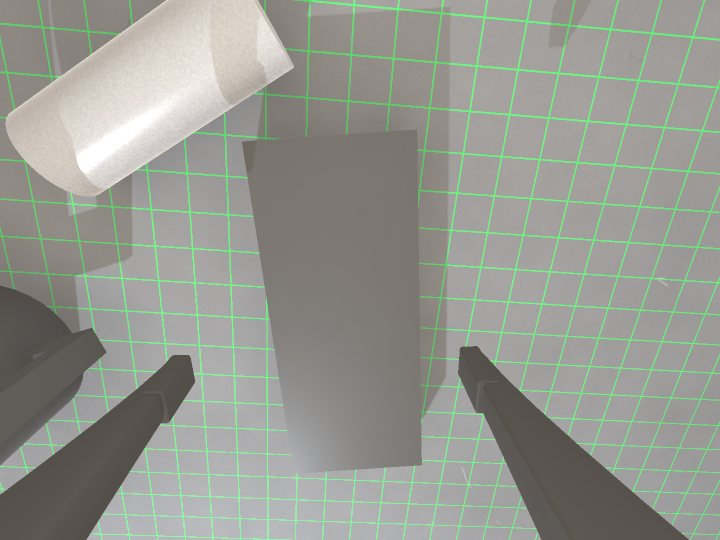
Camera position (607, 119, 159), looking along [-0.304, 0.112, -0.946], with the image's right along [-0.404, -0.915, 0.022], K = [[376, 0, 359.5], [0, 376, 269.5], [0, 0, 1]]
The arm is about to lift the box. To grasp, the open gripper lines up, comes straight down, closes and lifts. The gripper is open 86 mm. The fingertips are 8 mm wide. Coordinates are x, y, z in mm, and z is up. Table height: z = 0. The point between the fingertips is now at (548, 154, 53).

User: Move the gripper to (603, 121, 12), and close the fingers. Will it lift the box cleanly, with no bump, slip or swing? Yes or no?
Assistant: Yes

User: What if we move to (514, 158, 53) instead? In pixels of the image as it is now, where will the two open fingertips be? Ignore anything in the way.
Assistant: (236, 448) and (480, 439)
